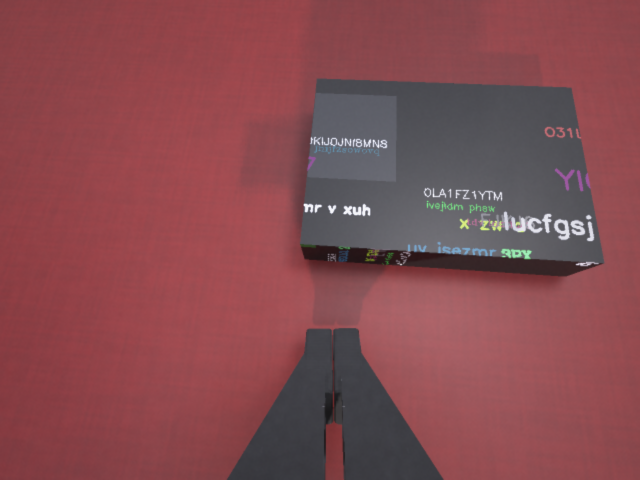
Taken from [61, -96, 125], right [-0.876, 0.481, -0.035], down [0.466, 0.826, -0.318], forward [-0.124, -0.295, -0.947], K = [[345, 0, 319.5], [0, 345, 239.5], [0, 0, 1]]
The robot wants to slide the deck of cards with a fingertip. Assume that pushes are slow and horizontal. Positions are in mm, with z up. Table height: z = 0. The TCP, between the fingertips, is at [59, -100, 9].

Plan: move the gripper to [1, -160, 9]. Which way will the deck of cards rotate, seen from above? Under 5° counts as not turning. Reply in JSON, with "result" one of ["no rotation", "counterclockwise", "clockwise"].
{"result": "clockwise"}
